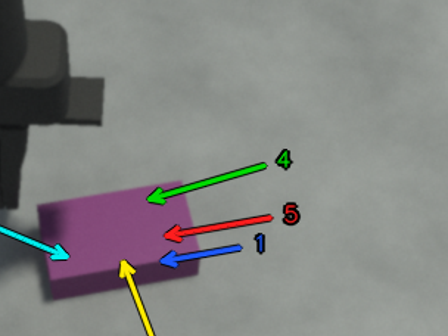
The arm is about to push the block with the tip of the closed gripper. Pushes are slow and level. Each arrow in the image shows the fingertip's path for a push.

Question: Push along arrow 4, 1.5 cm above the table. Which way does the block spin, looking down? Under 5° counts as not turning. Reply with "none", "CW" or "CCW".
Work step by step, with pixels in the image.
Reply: The push goes from (264, 165) to (150, 199).
In the image, it goes mostly left.
The center of mass is at (117, 240).
The push's line passes above the center of mass.
Pushing left, above the center of mass, turns it counterclockwise.
Answer: CCW
